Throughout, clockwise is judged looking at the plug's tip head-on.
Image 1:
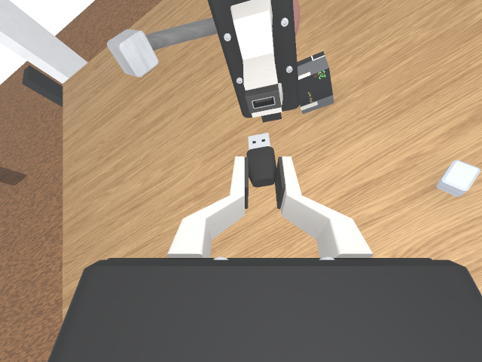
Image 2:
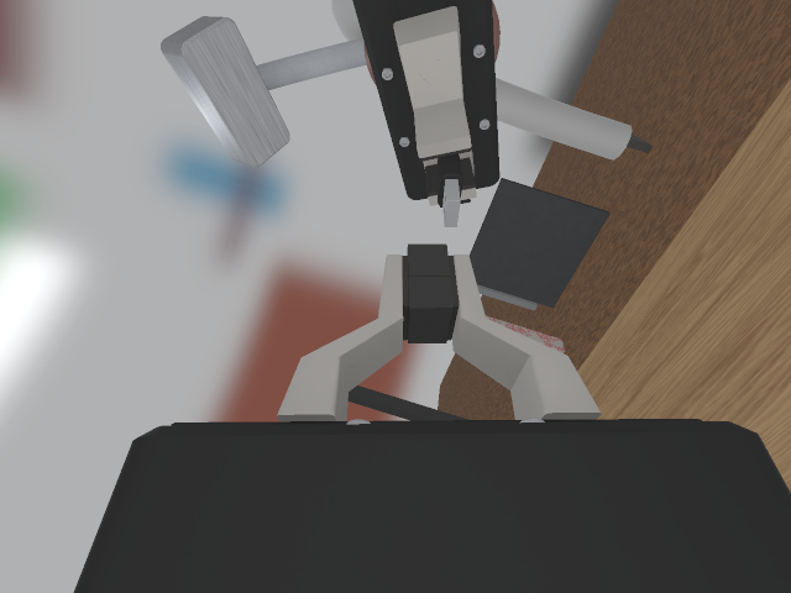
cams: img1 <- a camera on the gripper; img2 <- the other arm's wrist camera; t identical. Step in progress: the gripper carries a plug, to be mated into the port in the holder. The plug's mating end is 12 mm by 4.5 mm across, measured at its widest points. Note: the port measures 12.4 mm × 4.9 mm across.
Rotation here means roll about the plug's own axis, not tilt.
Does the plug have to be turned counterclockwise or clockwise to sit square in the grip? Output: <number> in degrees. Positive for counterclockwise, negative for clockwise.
13

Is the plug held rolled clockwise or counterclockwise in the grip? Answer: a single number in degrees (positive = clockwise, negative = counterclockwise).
13

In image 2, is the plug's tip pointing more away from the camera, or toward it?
Toward
